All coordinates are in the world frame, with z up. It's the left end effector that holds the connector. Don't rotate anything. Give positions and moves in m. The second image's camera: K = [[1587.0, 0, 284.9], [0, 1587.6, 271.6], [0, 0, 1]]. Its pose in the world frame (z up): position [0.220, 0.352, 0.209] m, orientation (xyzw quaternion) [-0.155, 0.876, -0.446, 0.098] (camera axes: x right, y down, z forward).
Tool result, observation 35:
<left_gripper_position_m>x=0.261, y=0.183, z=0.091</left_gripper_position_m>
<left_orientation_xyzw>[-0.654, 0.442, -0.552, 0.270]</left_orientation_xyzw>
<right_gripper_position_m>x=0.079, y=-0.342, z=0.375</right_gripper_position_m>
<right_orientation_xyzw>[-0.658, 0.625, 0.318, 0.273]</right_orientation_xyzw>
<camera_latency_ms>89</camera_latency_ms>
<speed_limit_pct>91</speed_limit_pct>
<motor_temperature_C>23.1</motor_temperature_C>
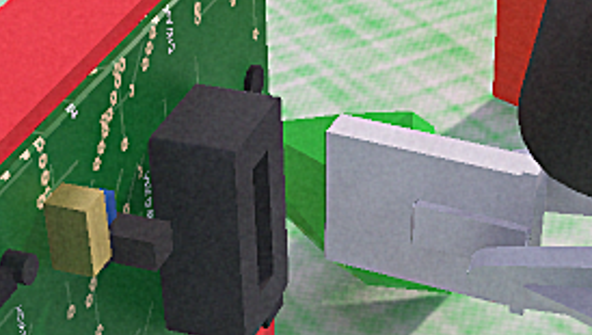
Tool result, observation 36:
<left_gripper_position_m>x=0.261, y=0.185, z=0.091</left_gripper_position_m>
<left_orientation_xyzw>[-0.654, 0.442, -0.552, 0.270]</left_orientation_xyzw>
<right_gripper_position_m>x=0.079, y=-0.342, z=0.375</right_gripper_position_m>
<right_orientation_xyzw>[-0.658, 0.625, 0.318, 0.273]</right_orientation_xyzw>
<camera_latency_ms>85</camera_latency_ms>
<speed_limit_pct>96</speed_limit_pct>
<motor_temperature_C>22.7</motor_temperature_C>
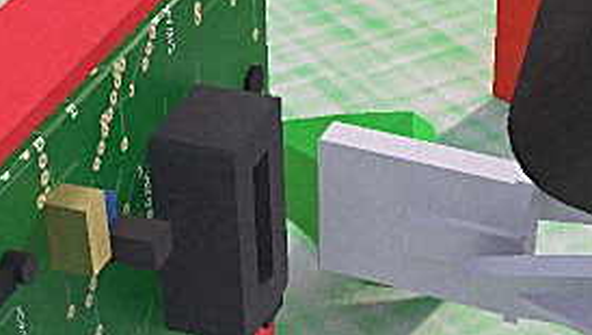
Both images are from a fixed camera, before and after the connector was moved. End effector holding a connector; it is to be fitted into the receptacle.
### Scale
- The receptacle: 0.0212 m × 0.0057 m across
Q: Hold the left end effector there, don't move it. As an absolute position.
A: x=0.261, y=0.185, z=0.091
